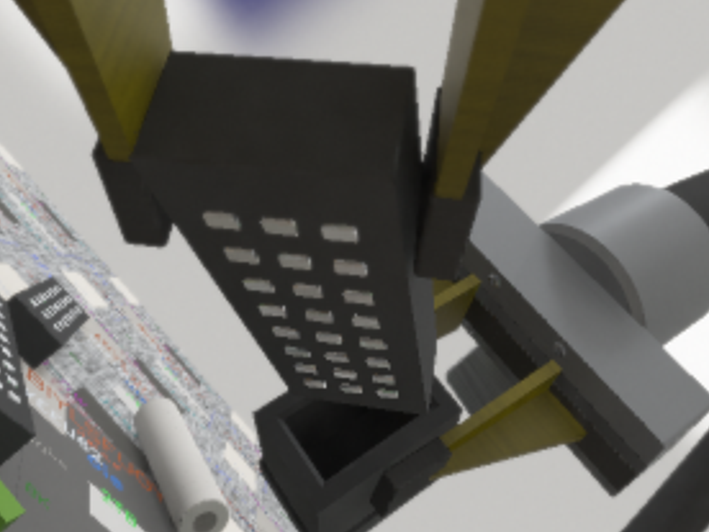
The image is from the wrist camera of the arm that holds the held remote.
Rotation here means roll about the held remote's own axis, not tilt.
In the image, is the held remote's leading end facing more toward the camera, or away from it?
away
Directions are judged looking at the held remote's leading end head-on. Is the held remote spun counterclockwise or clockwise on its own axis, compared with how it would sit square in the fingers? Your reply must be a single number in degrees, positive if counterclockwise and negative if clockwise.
4
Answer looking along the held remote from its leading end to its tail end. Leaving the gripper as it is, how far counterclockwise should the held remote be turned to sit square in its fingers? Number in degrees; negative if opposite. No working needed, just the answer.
-4
